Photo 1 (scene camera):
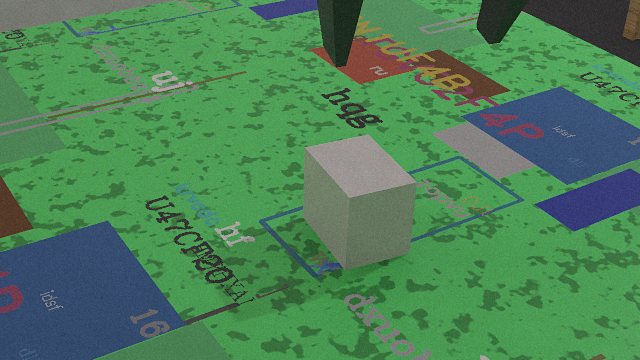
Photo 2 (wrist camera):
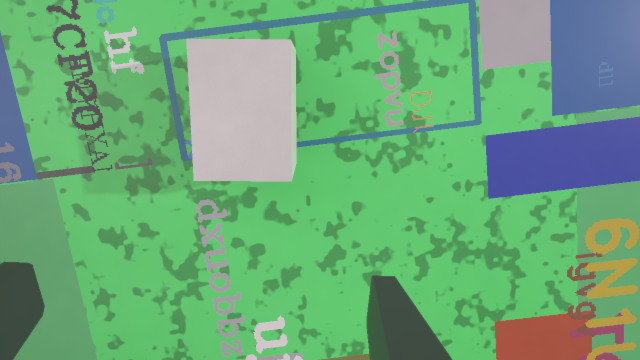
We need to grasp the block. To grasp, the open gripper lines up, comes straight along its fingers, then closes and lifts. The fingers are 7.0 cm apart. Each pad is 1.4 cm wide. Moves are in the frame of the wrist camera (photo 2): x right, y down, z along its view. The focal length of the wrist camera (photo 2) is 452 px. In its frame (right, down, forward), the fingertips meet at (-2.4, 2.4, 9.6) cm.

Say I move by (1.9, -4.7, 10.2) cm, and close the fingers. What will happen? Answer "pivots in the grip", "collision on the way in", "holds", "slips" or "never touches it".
collision on the way in
